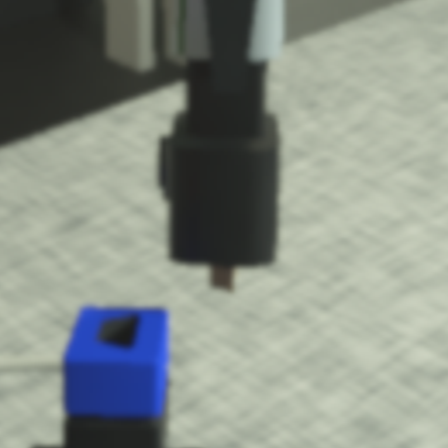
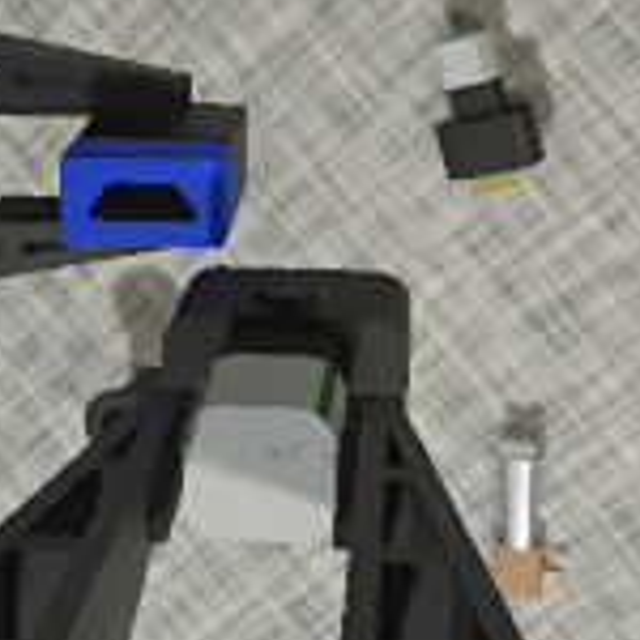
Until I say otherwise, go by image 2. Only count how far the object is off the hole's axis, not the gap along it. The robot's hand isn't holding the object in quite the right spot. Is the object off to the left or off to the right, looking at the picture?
It's off to the right.
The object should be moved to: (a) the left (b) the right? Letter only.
a
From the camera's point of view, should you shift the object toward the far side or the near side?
The near side
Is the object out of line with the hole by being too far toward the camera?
No
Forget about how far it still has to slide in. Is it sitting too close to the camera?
No
